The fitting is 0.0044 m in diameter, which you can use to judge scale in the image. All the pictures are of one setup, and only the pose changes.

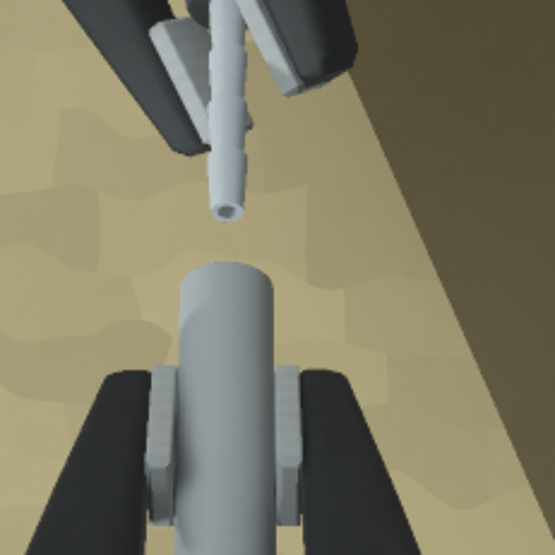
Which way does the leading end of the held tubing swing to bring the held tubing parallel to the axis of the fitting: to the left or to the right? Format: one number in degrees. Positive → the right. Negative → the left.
0.0
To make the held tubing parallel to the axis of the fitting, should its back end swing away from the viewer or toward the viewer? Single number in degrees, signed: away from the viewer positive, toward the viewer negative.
0.0
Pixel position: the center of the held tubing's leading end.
[226, 286]
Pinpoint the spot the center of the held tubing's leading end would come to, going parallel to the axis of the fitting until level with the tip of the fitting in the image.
[227, 212]

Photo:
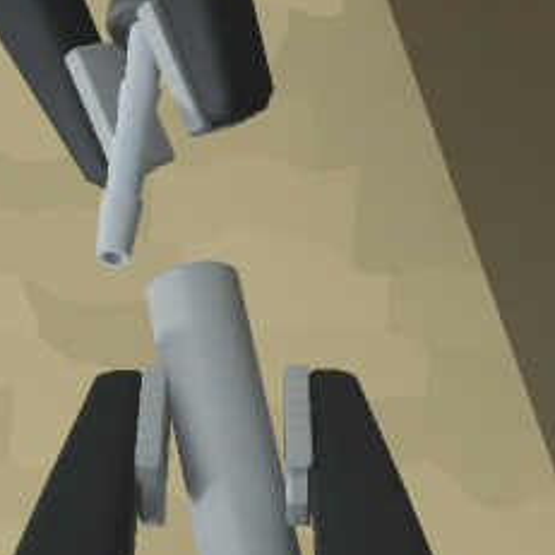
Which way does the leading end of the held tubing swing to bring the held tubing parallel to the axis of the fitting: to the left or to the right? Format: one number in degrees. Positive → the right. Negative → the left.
18.3
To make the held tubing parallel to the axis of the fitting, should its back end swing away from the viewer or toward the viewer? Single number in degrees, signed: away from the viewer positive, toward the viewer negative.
-5.5
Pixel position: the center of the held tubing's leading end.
[191, 281]
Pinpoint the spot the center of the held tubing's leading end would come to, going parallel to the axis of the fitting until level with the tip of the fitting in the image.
[193, 267]

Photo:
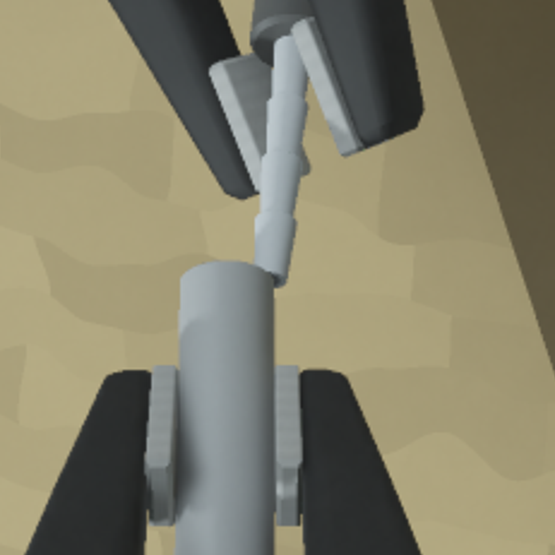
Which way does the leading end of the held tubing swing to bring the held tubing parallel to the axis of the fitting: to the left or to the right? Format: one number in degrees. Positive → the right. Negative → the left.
5.5
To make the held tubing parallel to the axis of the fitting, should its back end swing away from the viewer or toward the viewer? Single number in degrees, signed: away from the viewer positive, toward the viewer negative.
-2.7
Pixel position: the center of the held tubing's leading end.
[227, 280]
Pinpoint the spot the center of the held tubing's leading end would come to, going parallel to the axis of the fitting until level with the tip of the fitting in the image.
[227, 274]

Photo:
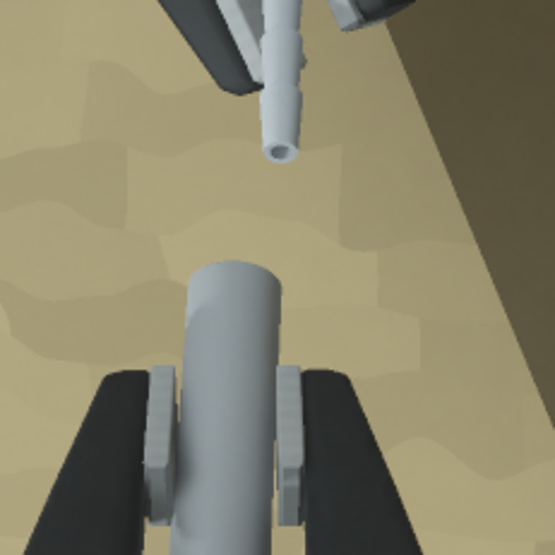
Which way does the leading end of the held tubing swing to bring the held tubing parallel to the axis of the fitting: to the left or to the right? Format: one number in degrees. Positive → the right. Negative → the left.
-1.5
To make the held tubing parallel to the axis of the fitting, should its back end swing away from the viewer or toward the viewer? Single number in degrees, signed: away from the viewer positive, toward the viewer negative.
-1.4
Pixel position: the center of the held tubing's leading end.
[235, 284]
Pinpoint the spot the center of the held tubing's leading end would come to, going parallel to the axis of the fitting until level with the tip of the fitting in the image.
[237, 210]

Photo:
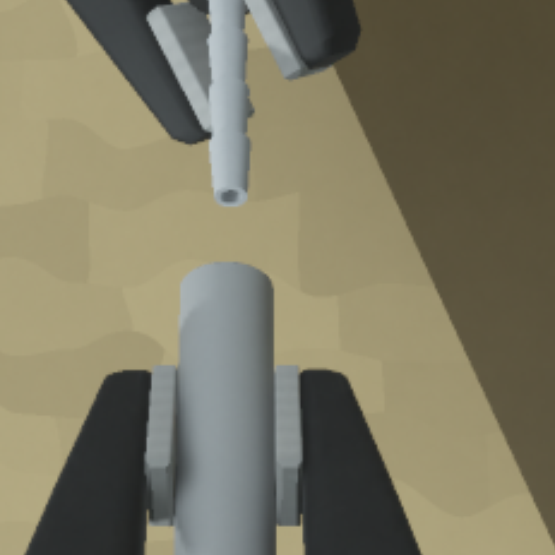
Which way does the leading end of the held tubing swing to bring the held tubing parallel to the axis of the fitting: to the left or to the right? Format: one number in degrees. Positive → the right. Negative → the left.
-1.0
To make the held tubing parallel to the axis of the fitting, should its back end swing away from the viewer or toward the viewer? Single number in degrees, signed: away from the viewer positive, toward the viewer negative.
-0.8
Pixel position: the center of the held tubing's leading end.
[226, 286]
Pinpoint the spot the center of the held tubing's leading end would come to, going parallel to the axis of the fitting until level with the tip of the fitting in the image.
[225, 221]

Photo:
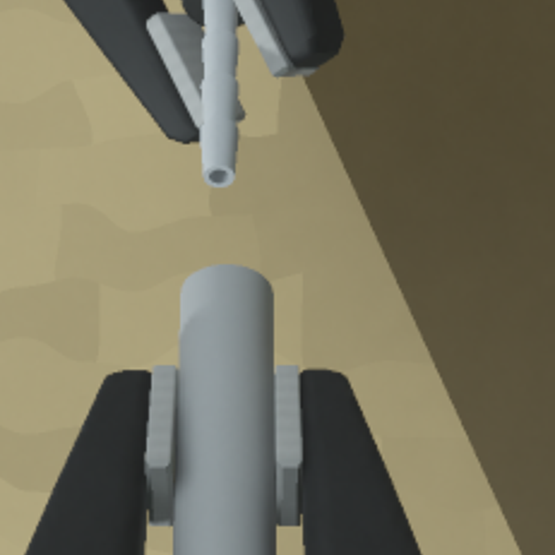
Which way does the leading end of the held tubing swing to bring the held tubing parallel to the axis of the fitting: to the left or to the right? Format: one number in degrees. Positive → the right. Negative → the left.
0.0
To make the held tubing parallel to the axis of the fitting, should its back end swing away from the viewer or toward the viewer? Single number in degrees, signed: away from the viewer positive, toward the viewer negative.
-0.3
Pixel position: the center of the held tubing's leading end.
[227, 292]
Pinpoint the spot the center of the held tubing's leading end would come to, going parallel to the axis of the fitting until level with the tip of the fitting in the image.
[228, 174]

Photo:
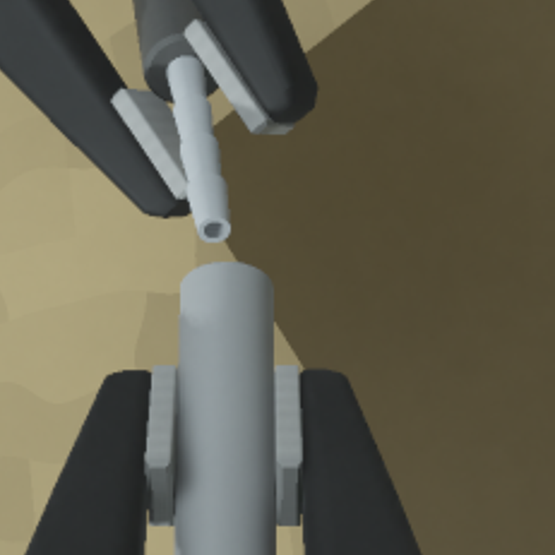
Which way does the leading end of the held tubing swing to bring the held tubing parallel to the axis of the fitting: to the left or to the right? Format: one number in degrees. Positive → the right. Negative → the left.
-8.9
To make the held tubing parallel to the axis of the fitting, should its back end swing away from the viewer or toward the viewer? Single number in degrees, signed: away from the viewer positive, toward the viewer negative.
-13.4
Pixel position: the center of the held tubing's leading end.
[226, 286]
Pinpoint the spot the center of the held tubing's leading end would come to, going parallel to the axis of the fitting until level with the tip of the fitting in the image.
[218, 242]

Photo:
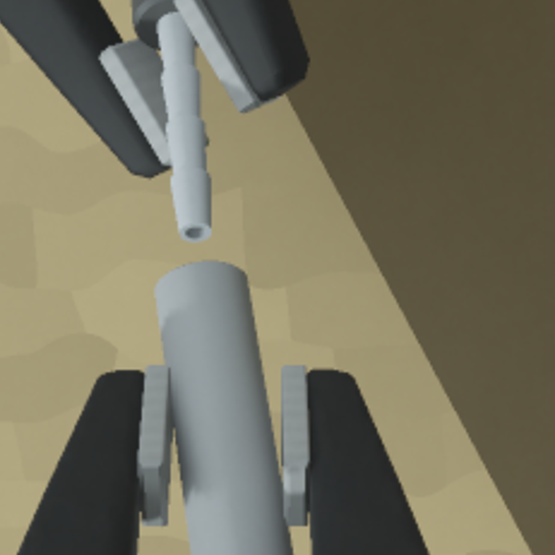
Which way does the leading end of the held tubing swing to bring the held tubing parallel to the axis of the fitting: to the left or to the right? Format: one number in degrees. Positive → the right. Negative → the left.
2.9
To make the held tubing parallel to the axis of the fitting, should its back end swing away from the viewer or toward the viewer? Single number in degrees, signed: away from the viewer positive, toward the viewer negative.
-4.7
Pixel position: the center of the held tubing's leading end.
[201, 283]
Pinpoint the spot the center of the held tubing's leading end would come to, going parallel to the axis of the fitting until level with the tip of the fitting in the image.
[194, 218]
